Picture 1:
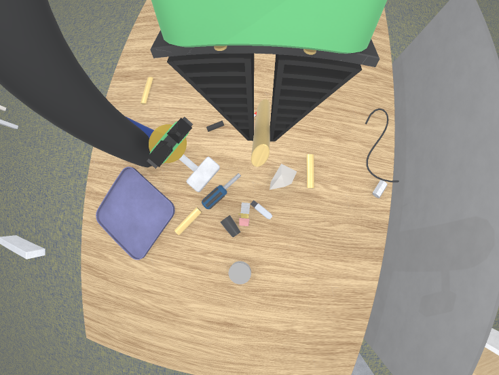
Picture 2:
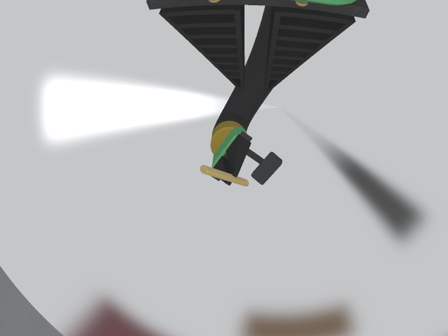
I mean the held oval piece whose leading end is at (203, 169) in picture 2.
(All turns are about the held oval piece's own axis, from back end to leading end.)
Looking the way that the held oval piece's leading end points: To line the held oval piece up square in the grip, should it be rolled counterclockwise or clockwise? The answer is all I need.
counterclockwise
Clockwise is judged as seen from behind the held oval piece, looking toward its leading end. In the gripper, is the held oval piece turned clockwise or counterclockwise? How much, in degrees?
clockwise, 19°
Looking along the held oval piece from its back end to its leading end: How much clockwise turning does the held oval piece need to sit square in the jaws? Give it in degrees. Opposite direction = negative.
-19
